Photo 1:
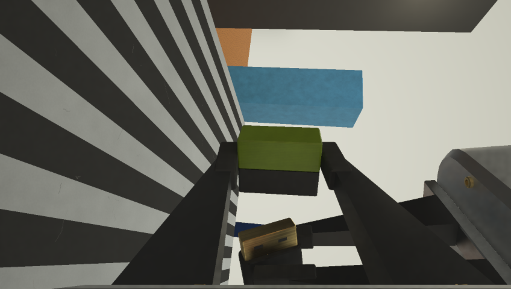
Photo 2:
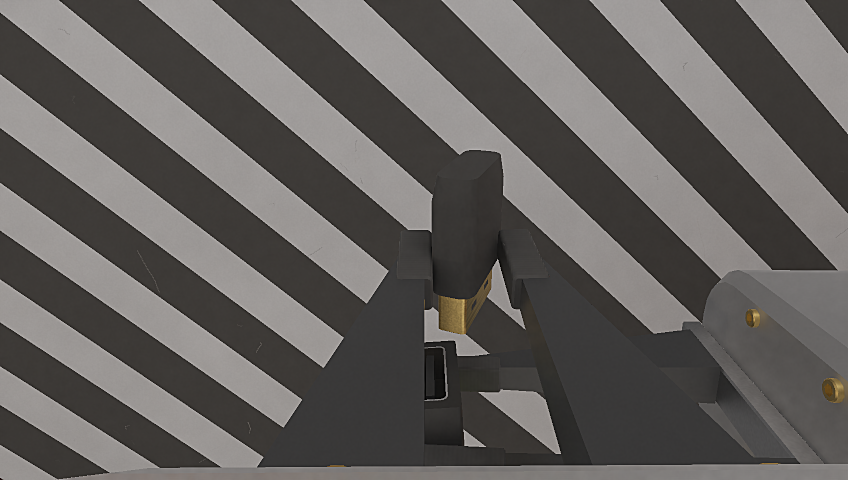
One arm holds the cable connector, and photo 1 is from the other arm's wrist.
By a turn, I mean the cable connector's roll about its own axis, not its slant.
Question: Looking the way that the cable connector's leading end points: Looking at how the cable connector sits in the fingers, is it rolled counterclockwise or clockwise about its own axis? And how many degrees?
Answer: clockwise, 22°
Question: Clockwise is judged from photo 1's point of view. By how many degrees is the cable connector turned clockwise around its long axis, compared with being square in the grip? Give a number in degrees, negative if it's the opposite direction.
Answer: -22
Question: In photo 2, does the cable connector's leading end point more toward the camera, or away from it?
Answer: away
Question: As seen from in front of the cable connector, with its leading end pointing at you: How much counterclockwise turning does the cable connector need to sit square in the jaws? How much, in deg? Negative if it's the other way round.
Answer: -22
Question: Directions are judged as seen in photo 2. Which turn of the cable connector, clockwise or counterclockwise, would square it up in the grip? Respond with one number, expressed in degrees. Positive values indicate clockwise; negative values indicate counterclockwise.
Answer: -22
